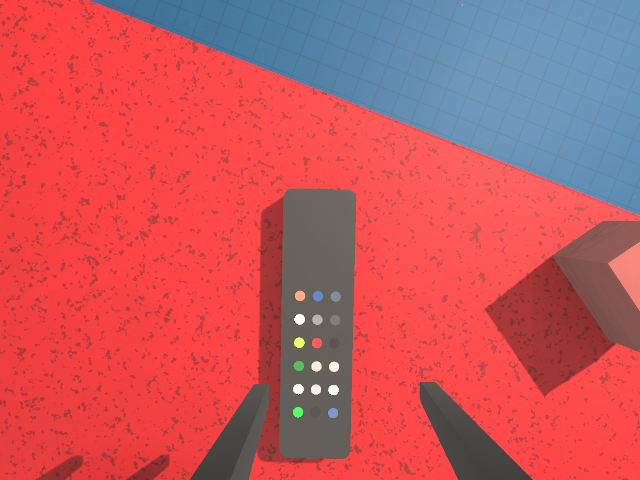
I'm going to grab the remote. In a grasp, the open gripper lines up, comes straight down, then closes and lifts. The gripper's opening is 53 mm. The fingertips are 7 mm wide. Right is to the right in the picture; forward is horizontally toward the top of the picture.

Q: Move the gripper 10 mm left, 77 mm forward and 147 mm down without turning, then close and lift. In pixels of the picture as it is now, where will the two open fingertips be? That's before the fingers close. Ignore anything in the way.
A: (281, 198) and (357, 197)

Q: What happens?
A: It's held firmly, and lifts cleanly.

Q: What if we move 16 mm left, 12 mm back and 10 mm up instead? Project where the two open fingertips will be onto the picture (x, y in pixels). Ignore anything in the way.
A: (218, 439) and (378, 437)

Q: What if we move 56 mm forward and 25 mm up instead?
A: (257, 234) and (441, 231)

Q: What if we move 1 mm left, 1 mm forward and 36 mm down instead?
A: (277, 357) and (397, 355)

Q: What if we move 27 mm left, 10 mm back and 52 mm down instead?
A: (227, 368) and (338, 366)

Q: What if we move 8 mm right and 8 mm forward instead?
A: (292, 369) and (443, 367)

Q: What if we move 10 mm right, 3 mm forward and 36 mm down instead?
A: (302, 353) and (423, 351)
